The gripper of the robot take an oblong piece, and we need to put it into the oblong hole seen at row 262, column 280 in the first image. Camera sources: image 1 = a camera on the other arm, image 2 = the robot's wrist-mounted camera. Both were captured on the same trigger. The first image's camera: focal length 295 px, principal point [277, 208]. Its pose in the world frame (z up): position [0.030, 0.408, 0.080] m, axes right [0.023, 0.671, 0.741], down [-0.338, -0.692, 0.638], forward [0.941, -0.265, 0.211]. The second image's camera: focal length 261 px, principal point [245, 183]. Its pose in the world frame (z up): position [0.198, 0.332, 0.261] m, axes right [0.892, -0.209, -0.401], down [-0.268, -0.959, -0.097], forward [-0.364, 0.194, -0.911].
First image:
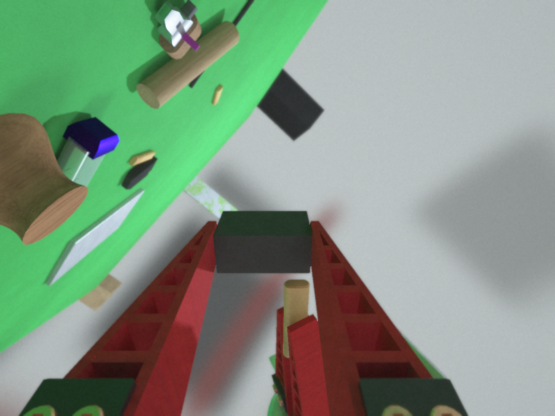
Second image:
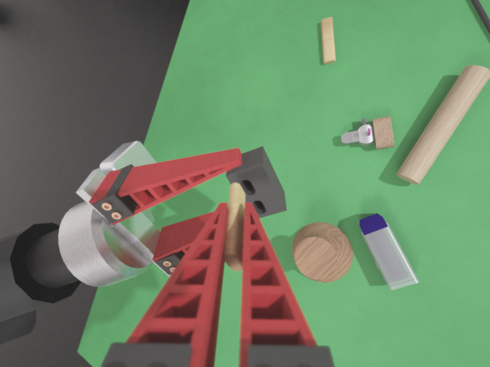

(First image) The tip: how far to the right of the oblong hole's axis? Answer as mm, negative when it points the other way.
+7.3
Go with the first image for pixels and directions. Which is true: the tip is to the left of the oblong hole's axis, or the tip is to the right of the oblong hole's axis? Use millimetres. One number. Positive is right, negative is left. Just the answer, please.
+7.3
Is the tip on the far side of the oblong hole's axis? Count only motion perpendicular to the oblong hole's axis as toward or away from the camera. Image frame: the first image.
No
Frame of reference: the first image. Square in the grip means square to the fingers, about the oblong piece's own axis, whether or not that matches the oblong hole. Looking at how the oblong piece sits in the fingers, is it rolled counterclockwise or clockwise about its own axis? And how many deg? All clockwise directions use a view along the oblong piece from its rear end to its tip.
23° counterclockwise
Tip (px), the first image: [296, 282]
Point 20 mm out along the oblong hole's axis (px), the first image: [280, 298]
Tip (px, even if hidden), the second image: [237, 190]
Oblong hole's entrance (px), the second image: [248, 187]
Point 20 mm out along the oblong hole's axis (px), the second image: [246, 212]
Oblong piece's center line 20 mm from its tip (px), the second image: [236, 216]
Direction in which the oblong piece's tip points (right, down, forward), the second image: [0.02, -0.61, 0.79]
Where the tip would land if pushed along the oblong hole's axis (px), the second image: [238, 179]
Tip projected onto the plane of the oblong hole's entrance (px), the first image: [297, 266]
